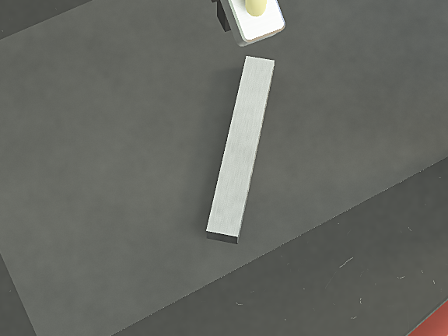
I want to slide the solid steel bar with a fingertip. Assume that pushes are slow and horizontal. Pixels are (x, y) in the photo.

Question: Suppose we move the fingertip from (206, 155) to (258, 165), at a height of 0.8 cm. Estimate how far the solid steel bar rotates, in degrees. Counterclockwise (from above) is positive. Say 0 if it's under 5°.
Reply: 24
